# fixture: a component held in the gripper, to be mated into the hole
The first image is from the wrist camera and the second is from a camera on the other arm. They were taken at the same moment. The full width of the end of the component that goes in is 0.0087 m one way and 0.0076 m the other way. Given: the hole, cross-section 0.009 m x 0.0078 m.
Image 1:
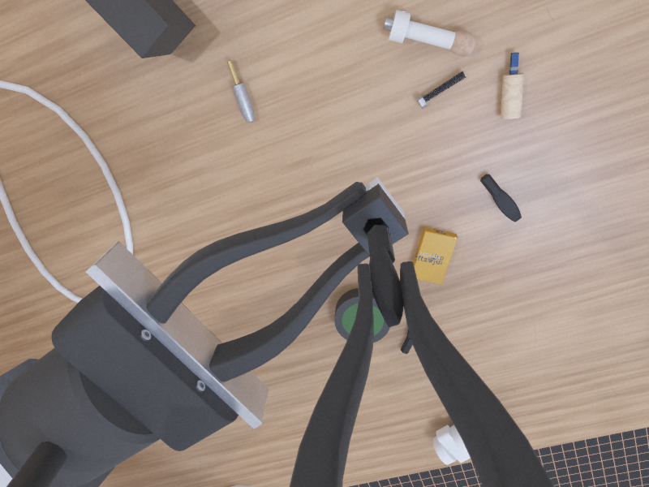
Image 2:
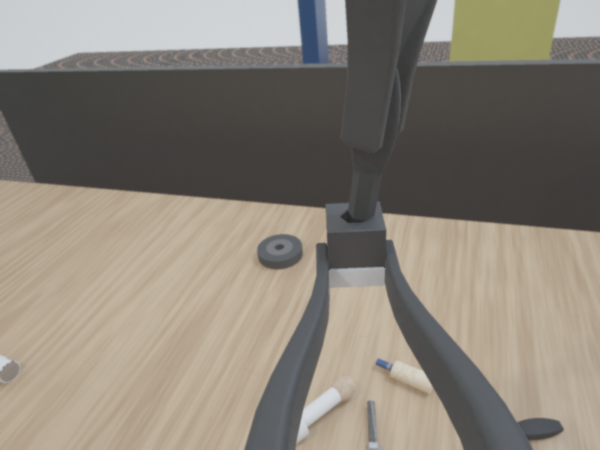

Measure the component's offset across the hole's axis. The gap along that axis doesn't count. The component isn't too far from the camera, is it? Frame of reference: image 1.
Yes, it is.

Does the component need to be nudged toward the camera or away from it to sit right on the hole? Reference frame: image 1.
Toward it

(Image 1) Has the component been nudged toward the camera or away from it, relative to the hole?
Away from it

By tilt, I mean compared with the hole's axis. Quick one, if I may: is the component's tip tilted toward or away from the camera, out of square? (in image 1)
Toward

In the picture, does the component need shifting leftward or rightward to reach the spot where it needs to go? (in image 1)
It needs shifting leftward.

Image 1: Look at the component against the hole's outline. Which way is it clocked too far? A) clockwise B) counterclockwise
A
